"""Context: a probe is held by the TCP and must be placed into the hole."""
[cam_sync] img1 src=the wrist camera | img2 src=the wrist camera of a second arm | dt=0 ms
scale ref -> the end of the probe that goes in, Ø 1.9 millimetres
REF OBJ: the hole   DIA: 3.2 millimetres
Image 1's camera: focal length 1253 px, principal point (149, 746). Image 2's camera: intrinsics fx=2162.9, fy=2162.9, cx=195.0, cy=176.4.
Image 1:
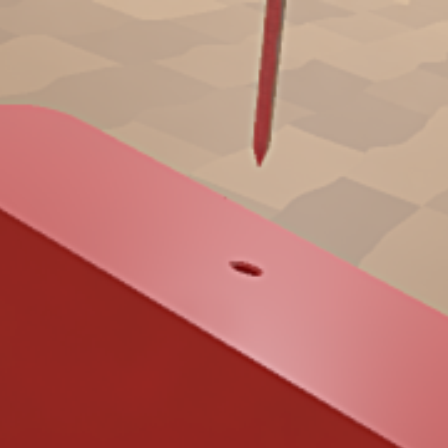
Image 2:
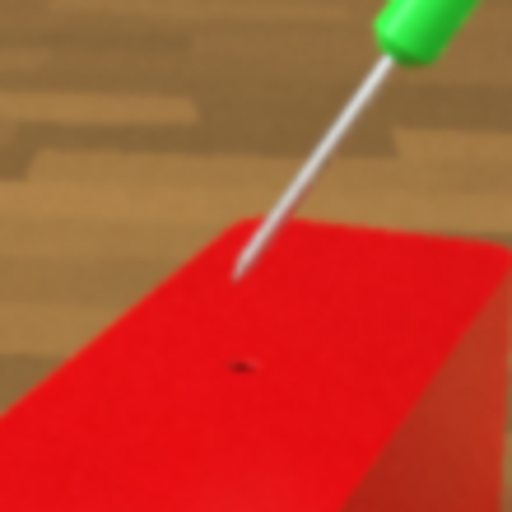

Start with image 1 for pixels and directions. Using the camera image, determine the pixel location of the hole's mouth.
(246, 268)
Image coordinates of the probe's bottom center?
(259, 166)
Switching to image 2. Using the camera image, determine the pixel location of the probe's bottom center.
(233, 282)
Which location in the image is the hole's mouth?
(243, 365)
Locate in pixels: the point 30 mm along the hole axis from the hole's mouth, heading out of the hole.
(253, 85)
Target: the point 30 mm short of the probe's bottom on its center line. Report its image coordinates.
(403, 45)
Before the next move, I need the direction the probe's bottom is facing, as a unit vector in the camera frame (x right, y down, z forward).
[-0.56, 0.80, 0.23]
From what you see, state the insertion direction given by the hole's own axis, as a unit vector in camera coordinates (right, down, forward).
[-0.03, 0.96, 0.26]
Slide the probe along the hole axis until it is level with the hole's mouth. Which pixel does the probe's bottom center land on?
(230, 372)
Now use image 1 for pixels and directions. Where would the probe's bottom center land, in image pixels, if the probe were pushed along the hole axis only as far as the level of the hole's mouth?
(232, 258)
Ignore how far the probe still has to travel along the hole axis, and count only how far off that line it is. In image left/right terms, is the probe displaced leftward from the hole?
Yes
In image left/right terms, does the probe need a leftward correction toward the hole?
No
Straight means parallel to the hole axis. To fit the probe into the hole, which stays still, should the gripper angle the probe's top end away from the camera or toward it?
Angle the top end 32 degrees away from the camera.
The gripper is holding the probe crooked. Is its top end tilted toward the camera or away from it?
toward
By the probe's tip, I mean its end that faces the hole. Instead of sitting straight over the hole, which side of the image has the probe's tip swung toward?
Right
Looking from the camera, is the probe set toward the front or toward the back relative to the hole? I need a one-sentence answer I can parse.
It is set toward the back.
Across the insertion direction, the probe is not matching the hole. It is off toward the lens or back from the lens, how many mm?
Back from the lens, 2 mm.
